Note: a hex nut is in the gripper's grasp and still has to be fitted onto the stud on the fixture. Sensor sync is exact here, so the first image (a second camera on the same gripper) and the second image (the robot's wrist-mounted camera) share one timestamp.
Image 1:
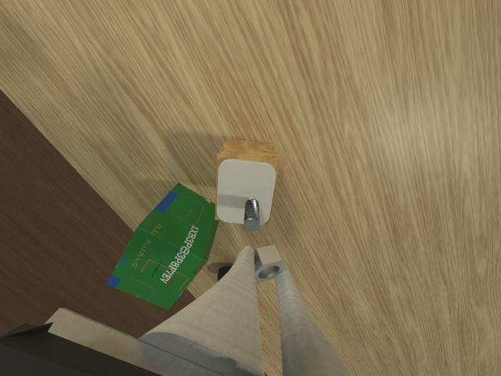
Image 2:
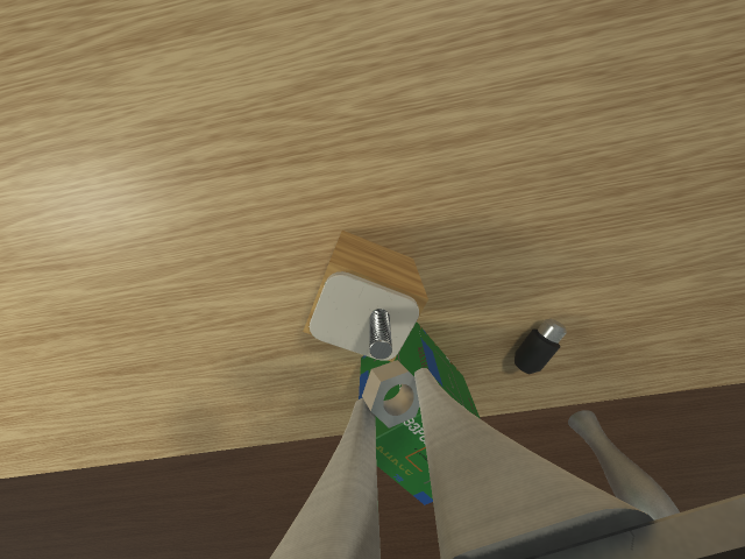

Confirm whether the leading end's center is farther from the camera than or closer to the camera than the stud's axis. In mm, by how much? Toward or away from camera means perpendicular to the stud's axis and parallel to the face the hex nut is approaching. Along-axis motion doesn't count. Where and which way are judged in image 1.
Farther, 0.2 mm
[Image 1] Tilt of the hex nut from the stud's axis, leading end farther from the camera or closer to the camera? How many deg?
Closer, 17 degrees
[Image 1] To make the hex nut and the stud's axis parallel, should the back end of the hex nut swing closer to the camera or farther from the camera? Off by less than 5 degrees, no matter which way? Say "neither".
Closer
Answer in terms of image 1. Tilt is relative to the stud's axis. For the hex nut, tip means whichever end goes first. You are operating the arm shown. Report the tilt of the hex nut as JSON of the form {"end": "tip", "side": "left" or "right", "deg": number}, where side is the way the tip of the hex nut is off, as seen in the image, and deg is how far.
{"end": "tip", "side": "left", "deg": 19}
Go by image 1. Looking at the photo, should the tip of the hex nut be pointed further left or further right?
It should be pointed further right.
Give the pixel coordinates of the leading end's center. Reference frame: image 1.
(262, 255)
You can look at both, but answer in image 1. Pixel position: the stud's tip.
(251, 225)
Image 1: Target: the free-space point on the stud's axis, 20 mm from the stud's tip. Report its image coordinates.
(251, 248)
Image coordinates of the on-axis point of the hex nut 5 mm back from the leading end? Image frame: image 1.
(266, 265)
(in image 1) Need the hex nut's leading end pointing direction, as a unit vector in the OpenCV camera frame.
[-0.31, -0.62, 0.72]
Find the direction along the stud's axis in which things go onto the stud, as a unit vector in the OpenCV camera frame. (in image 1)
[0.02, -0.41, 0.91]
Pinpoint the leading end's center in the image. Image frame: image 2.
(387, 385)
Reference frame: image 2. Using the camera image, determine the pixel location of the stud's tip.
(380, 350)
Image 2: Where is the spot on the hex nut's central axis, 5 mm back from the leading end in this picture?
(394, 393)
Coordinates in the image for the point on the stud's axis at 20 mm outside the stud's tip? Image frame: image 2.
(382, 386)
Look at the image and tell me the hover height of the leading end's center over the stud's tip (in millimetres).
24.9 mm
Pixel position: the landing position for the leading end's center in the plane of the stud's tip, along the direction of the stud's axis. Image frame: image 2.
(385, 340)
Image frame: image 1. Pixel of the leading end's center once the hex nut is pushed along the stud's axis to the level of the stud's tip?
(260, 225)
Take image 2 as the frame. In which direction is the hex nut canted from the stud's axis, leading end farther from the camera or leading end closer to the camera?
Farther
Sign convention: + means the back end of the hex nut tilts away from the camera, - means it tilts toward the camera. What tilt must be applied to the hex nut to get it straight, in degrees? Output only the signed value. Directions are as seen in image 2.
+13
